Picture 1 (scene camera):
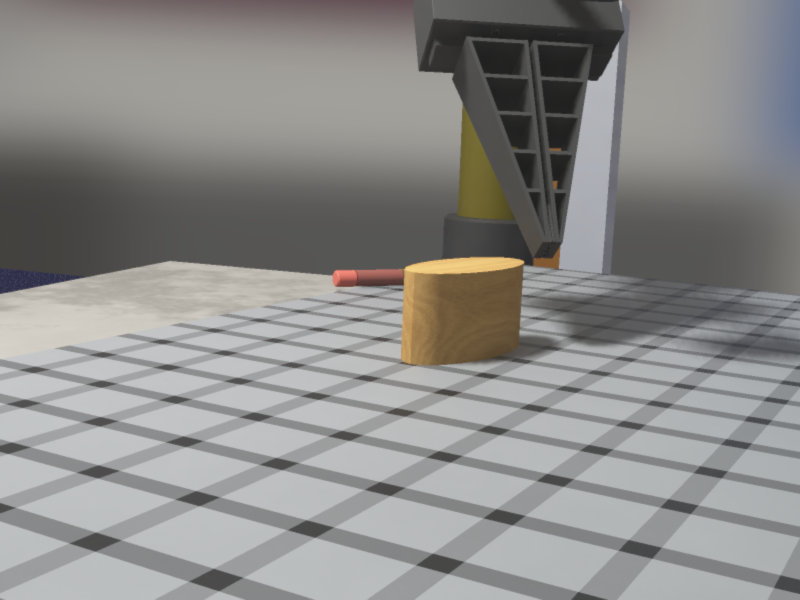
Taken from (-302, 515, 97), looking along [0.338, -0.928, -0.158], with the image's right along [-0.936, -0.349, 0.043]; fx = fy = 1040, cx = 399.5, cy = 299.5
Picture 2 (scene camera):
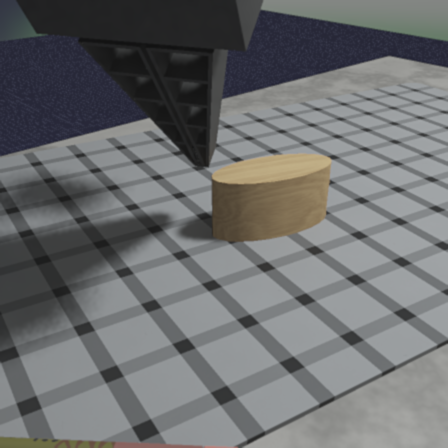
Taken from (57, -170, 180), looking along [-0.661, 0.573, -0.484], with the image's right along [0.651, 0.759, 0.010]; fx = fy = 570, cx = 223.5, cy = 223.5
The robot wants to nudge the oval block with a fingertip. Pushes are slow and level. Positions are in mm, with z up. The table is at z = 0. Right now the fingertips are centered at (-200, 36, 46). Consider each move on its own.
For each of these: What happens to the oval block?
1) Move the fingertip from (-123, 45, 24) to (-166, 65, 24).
It slides along with almost no turn.
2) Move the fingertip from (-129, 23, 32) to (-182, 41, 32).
It slides, and turns clockwise by about 30° (seen from above).
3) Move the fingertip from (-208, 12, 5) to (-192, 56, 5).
It slides along with almost no turn.
